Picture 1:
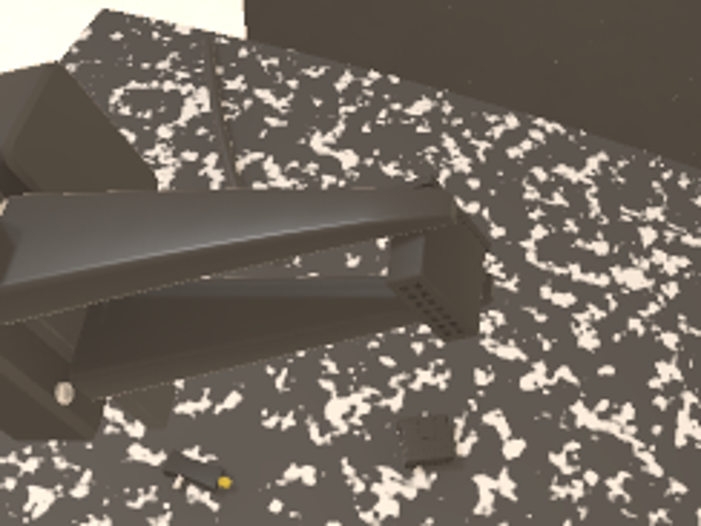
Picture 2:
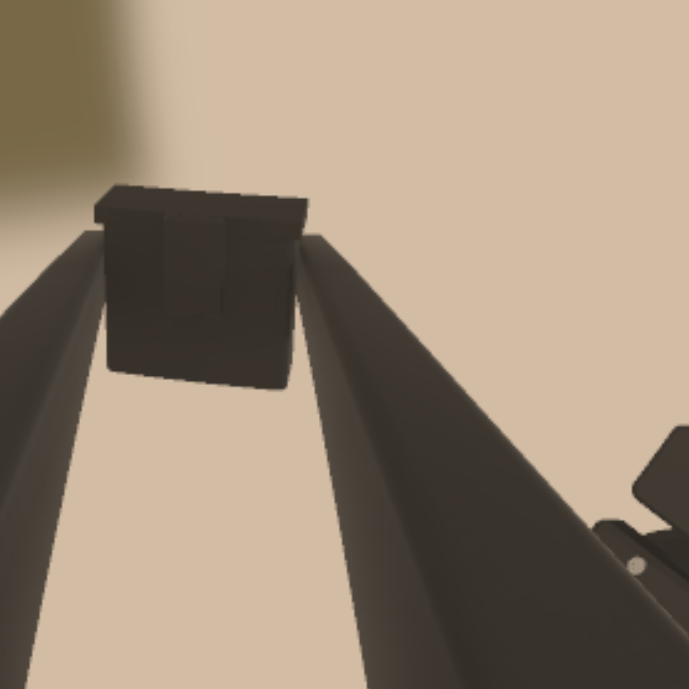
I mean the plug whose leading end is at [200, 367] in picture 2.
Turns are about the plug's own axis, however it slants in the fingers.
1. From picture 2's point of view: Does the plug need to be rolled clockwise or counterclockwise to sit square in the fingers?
counterclockwise
